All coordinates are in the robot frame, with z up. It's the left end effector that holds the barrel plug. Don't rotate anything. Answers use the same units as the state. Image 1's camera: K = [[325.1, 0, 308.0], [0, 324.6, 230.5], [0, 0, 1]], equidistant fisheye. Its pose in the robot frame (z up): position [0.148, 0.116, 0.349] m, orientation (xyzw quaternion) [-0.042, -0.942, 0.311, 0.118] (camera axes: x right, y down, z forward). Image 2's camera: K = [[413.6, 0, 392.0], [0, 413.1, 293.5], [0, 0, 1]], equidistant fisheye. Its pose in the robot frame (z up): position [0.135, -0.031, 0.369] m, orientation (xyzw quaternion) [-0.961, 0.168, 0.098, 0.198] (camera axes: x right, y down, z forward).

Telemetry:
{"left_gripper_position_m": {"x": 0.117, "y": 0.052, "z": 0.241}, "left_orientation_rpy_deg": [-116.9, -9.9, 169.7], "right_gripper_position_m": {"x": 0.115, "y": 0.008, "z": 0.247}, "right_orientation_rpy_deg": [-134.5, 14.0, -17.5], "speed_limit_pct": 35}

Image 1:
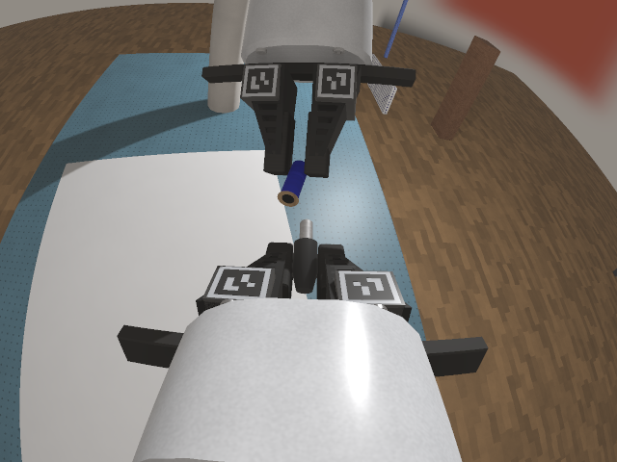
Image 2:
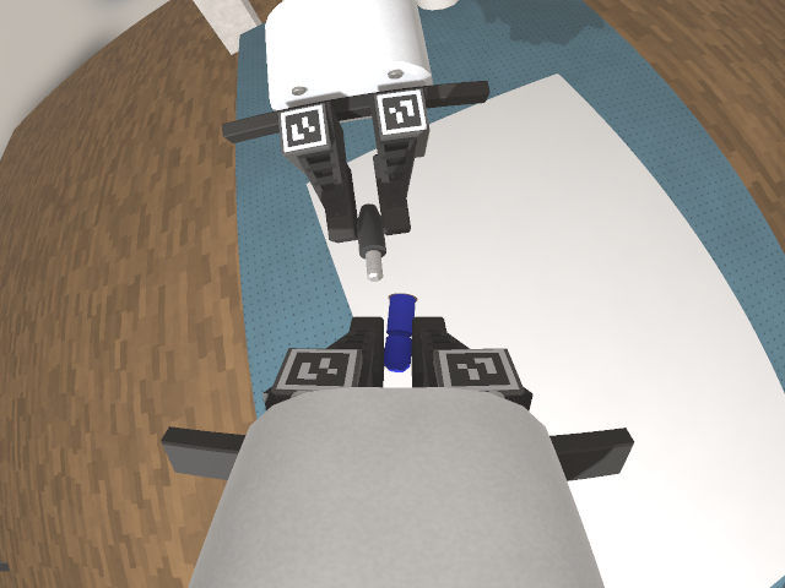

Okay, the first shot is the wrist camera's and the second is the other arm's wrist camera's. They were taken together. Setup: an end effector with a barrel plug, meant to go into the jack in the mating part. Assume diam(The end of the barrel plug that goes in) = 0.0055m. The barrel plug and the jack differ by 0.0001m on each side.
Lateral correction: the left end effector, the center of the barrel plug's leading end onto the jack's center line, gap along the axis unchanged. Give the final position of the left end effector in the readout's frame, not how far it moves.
{"x": 0.127, "y": 0.048, "z": 0.242}
